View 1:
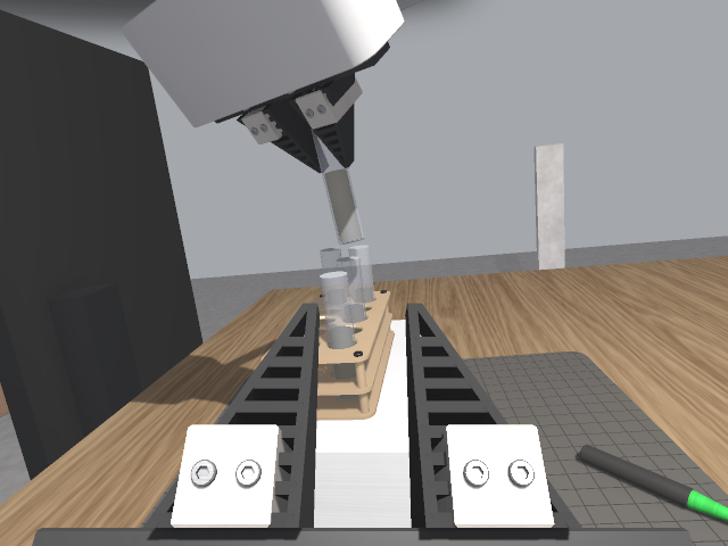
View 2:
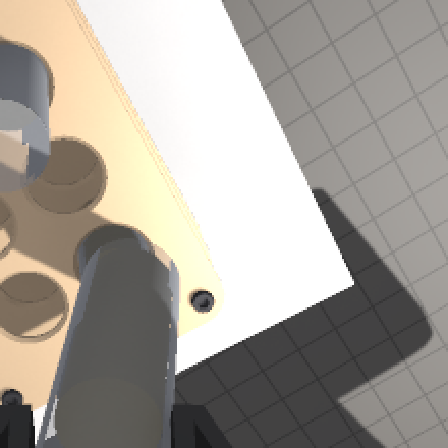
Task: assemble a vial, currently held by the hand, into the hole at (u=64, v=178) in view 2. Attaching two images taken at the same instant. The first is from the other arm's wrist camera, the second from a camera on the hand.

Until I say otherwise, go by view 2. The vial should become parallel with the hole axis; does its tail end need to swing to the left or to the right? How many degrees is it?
9 degrees right

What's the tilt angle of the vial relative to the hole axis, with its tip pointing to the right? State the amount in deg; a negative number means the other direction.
9

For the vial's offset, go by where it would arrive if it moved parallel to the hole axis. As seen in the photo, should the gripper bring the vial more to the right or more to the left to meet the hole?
It should bring it more to the left.
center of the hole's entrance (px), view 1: (349, 329)
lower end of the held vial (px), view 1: (351, 242)
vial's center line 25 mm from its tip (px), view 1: (341, 199)
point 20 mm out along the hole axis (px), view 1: (345, 299)
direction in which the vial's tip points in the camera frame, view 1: [0.23, 0.97, 0.12]
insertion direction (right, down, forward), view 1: [0.11, 0.97, 0.22]
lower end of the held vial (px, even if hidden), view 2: (131, 281)
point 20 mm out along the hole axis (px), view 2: (66, 212)
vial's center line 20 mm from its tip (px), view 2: (121, 341)
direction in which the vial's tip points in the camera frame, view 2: [0.10, -0.47, 0.88]
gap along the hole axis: 55.3 mm
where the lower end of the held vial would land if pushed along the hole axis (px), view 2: (109, 171)
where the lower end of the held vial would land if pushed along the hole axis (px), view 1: (362, 331)
